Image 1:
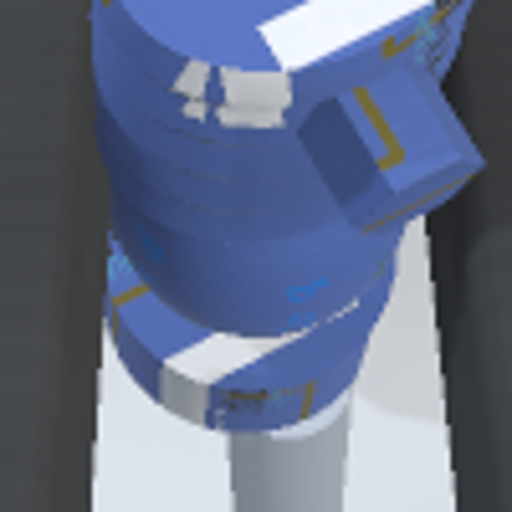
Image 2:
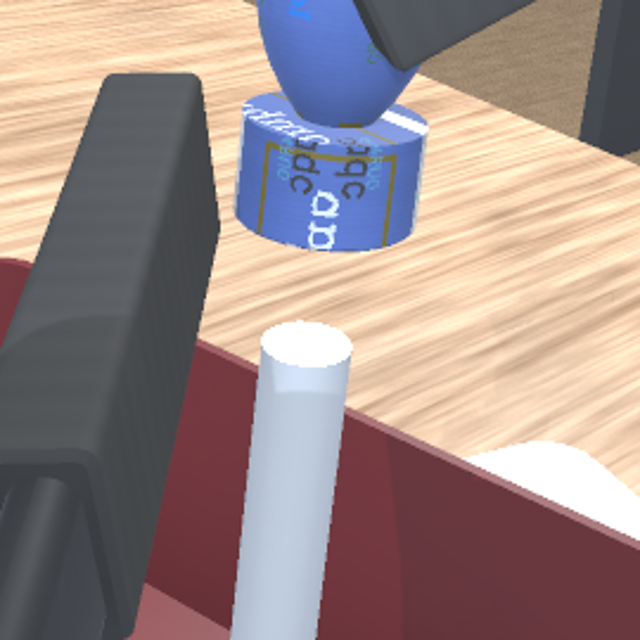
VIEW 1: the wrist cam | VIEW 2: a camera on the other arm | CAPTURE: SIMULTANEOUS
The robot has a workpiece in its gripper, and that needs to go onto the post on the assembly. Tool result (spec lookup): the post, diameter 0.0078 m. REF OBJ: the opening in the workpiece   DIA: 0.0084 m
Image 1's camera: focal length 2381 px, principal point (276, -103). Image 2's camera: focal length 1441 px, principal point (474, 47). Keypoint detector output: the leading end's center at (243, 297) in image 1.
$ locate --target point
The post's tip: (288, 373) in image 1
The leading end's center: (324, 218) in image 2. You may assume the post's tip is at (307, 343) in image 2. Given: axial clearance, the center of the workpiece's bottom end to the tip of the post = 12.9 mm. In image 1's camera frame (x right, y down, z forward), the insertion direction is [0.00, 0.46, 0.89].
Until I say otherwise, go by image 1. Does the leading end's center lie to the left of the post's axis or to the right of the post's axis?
Left
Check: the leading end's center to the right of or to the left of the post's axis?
Left
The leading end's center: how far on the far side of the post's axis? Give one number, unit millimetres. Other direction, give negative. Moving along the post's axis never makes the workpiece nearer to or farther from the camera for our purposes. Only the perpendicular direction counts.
0.5
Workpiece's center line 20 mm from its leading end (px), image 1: (261, 167)
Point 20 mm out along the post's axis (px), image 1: (288, 261)
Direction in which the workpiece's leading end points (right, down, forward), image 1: [-0.05, 0.45, 0.89]
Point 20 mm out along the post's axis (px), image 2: (332, 127)
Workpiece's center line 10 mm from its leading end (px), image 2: (337, 101)
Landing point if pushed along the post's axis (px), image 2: (308, 358)
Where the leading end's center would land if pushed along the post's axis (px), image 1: (246, 366)
